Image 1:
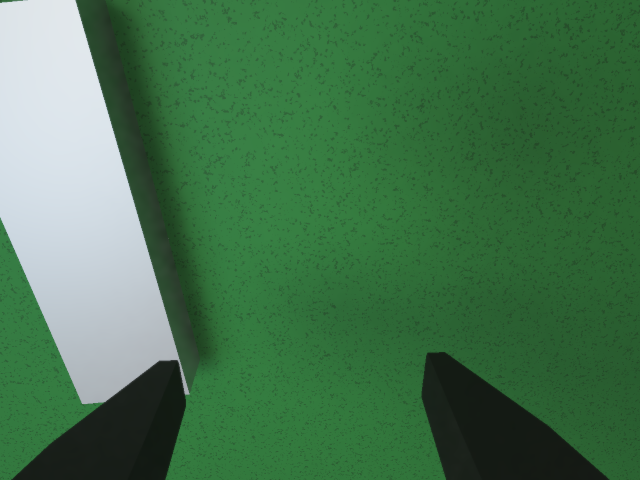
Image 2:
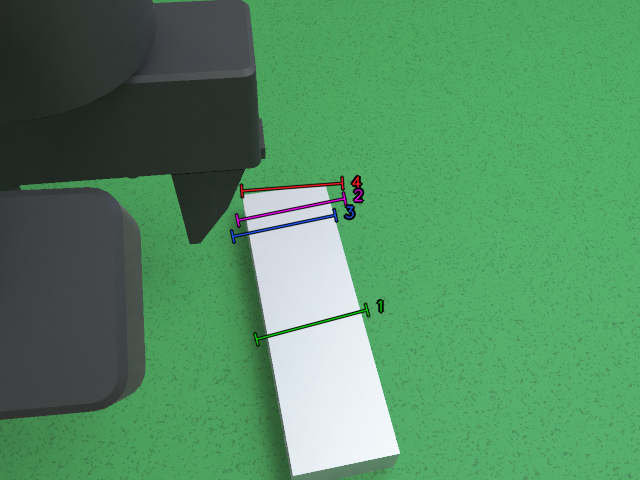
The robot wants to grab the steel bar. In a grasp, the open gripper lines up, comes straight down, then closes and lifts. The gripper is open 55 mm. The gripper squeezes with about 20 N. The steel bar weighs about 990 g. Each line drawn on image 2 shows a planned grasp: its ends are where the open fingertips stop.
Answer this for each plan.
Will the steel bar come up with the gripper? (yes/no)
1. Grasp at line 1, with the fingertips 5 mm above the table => yes
